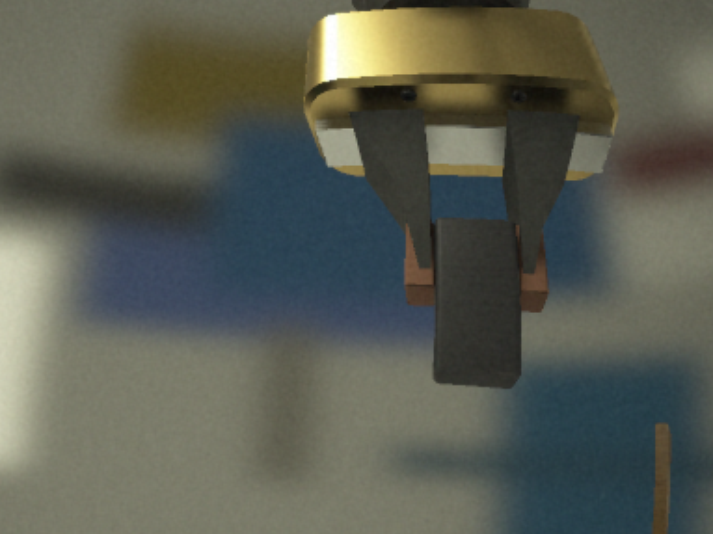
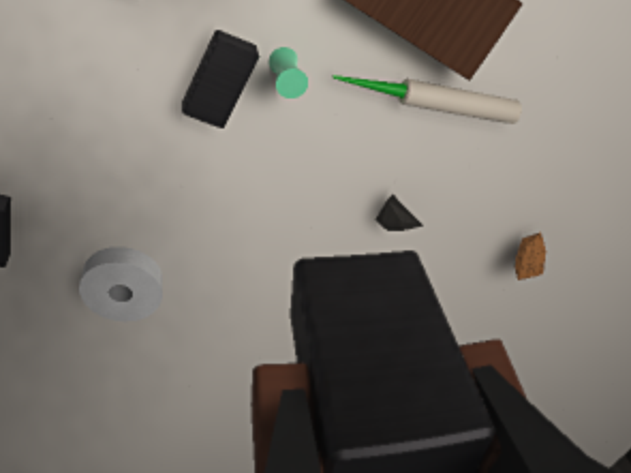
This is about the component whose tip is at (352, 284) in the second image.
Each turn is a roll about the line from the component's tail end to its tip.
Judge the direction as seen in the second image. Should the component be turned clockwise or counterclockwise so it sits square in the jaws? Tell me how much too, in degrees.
0°
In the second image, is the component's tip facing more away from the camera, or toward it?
Away
